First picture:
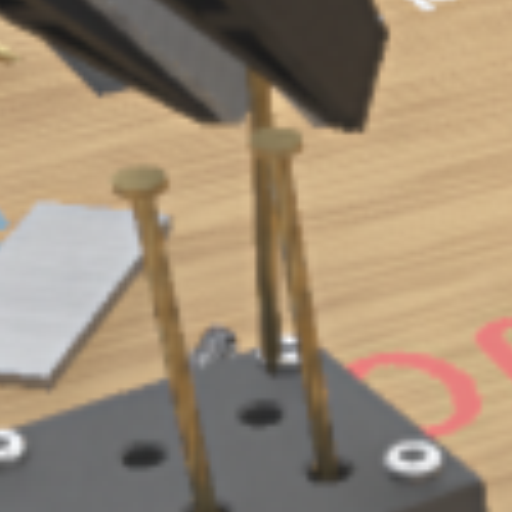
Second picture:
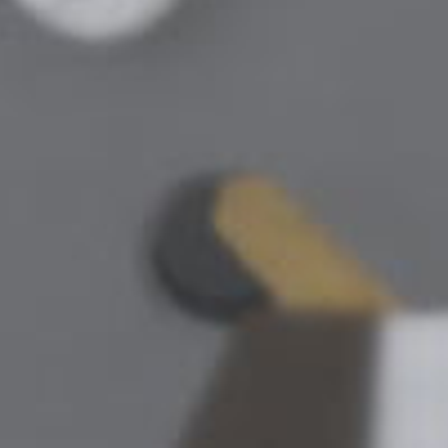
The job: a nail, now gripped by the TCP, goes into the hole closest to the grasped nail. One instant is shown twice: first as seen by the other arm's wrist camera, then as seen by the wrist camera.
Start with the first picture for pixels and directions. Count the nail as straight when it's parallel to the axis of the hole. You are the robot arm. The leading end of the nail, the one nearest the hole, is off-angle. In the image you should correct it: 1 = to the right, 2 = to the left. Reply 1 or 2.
1

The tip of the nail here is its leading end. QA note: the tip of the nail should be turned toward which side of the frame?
Right

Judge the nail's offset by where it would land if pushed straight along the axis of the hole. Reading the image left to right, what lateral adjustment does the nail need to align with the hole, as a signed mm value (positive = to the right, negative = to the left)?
-1.8 mm

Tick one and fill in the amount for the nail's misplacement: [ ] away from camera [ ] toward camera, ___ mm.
Away from camera, 2.1 mm

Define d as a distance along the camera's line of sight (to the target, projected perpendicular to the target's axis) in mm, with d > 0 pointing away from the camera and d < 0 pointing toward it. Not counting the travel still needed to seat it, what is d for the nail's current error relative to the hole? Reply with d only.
2.1

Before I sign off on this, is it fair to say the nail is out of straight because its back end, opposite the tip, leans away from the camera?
No

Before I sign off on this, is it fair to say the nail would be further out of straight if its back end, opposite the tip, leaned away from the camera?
No

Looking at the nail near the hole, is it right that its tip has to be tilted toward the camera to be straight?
Yes
